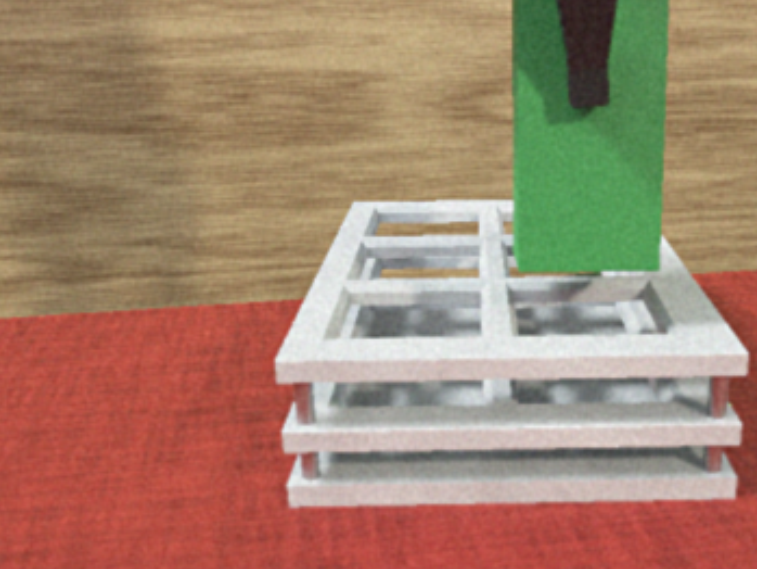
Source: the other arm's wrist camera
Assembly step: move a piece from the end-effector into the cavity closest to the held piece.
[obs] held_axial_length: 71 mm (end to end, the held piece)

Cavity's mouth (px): (586, 306)
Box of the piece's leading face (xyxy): [513, 252, 660, 272]
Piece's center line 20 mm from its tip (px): (582, 187)
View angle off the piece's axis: 83.6°
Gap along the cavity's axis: 12.7 mm
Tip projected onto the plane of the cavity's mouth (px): (580, 306)
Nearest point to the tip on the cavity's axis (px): (587, 261)
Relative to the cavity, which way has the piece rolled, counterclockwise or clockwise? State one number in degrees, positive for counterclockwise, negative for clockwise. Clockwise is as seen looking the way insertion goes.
-0.4
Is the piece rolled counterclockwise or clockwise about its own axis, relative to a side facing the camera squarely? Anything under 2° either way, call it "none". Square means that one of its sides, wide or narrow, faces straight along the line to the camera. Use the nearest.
Counterclockwise
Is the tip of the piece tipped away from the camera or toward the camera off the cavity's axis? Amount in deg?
Toward, 7.5°
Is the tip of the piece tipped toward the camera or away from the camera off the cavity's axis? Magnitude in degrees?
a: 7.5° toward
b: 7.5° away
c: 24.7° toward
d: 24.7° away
a
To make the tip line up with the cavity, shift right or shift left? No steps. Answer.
Right
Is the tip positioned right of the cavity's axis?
No
